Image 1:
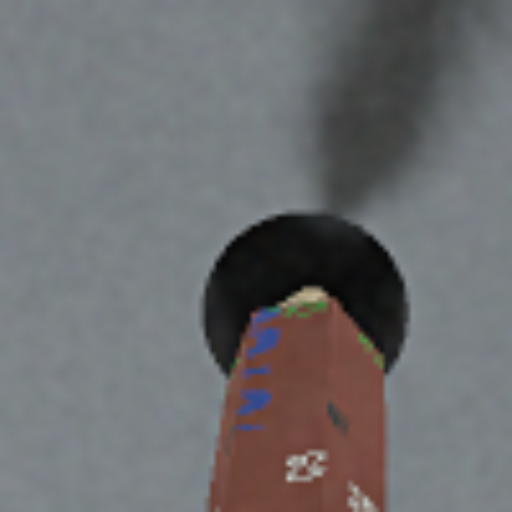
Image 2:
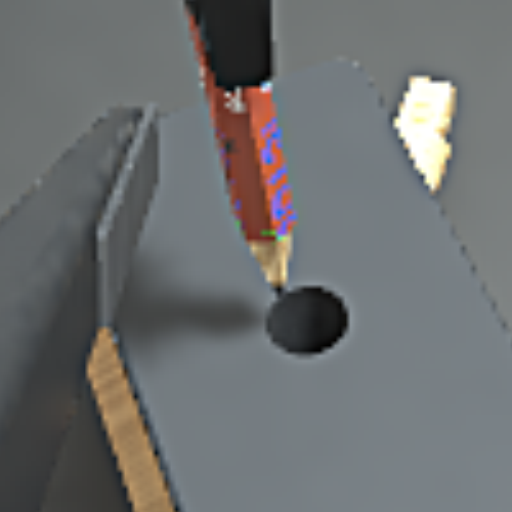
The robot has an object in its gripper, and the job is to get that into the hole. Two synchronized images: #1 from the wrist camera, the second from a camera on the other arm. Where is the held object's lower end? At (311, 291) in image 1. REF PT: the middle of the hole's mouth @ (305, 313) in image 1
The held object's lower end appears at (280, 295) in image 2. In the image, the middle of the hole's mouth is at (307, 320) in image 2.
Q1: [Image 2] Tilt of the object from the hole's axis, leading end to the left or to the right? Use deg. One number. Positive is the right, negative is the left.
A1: 1
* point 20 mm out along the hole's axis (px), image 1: (303, 392)
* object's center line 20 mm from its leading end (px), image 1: (305, 367)
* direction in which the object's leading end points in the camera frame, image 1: [0.00, -0.36, 0.93]
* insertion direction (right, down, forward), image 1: [-0.02, -0.38, 0.93]
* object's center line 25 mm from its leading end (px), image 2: (262, 207)
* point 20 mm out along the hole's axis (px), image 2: (295, 252)
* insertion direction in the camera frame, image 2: [0.05, 0.62, 0.78]
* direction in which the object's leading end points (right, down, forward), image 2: [0.06, 0.61, 0.79]
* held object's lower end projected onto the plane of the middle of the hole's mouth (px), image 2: (286, 323)
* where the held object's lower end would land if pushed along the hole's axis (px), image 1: (312, 262)
